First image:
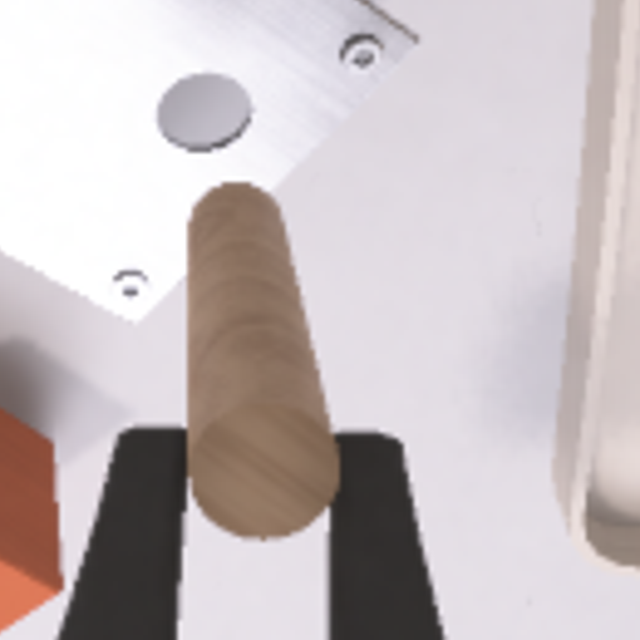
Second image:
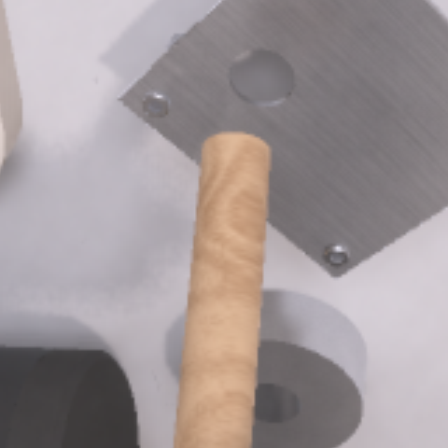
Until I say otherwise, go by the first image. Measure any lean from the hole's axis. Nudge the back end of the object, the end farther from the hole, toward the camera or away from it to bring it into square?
Away from it
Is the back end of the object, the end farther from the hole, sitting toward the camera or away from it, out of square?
Toward the camera
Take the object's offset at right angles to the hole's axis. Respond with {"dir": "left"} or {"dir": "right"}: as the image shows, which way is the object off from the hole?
{"dir": "right"}
